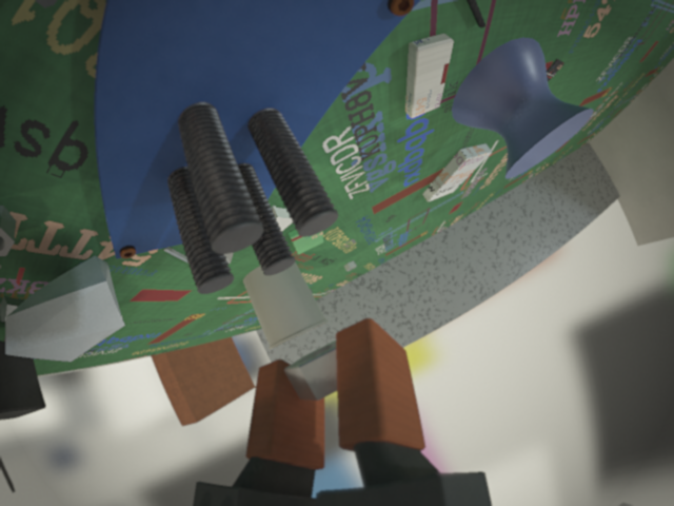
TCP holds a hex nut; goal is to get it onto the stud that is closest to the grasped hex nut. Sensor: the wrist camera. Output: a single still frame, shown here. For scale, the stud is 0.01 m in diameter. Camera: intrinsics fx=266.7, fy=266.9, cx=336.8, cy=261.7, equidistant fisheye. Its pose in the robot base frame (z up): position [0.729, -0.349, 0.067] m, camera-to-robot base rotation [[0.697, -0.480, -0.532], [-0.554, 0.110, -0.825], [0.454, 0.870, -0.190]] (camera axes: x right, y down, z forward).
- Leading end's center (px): [317, 352]
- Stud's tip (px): [280, 268]
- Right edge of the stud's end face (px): [295, 260]
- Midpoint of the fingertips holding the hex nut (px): [329, 361]
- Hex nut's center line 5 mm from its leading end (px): [327, 370]
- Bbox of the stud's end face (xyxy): [264, 259, 295, 276]
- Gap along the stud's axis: 24 mm
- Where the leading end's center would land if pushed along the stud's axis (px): [274, 263]

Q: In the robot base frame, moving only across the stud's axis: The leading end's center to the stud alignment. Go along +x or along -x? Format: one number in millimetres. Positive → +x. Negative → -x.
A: -4

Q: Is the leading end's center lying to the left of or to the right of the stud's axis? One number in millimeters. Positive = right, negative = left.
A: -1

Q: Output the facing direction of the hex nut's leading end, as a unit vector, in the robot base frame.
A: [0.01, 0.03, -1.00]

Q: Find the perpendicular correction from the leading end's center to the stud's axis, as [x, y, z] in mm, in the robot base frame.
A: [-4.0, -5.1, 0.0]

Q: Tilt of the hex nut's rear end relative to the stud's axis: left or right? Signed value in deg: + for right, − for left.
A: 1

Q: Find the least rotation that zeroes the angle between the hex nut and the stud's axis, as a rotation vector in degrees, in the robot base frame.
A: [-2, 1, 0]

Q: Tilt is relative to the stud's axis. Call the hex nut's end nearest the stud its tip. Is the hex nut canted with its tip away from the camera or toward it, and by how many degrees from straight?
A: Tip toward the camera, 2°

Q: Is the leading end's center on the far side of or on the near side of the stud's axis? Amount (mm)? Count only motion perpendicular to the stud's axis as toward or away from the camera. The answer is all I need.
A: 6 mm to the near side

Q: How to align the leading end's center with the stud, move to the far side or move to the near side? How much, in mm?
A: 6 mm to the far side
